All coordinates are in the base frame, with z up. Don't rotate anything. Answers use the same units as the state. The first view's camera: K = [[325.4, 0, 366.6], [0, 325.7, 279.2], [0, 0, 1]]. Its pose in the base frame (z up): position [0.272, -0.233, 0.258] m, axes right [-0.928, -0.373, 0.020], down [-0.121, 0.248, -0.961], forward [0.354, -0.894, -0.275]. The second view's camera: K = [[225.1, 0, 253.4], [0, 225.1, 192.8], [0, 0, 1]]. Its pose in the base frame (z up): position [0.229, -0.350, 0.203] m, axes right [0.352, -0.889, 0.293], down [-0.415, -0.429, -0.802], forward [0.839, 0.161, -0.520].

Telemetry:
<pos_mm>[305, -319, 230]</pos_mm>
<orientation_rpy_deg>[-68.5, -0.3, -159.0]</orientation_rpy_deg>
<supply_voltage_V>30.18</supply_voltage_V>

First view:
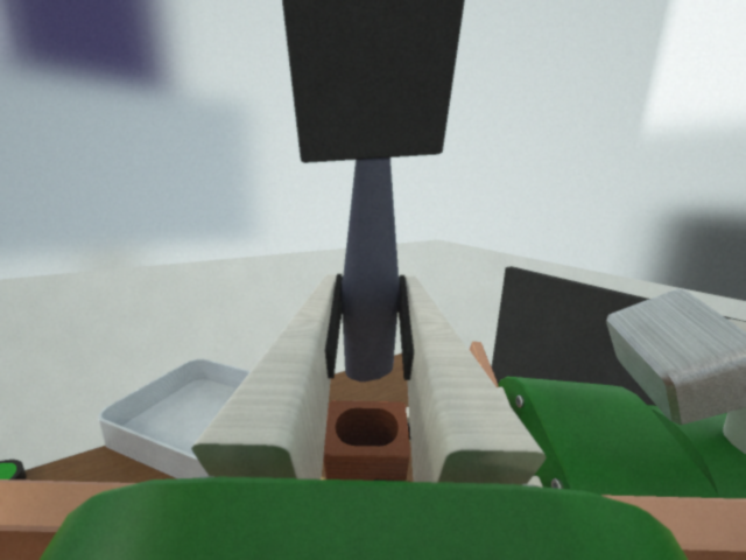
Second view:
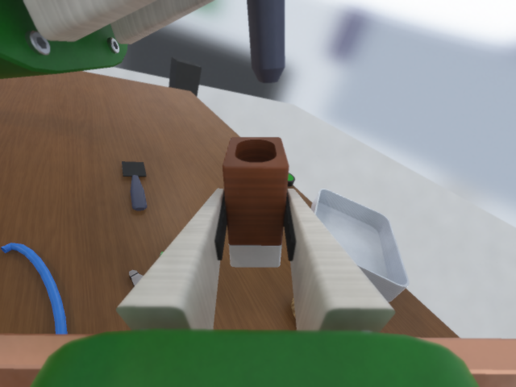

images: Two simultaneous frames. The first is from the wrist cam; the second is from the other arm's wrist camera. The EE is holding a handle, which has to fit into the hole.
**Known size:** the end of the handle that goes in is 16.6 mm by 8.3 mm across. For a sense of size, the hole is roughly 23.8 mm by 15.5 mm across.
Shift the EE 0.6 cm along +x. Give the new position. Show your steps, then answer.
Now at [305, -319, 230]
Move by [6, 0, 0]
x: 305 + 6 = 311
y: -319 + 0 = -319
z: 230 + 0 = 230
Answer: [311, -319, 230]
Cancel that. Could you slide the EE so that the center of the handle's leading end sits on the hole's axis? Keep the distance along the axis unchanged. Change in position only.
[-1, 4, -1]
